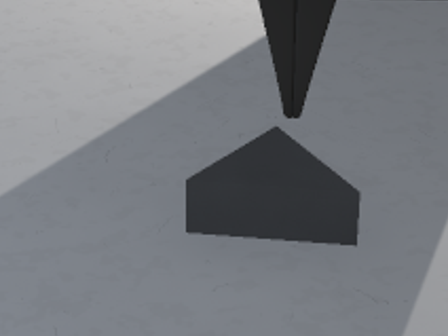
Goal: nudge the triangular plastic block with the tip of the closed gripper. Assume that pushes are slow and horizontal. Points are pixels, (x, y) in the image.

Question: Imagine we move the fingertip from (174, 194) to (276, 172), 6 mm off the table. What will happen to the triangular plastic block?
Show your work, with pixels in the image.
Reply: In the image, it goes mostly right.
The center of mass is at (272, 191). Projected to the push's height, it's at (272, 203).
The push's line passes above the center of mass.
Pushing right, above the center of mass, turns it clockwise.
Answer: It slides, and turns clockwise by about 20° (seen from above).
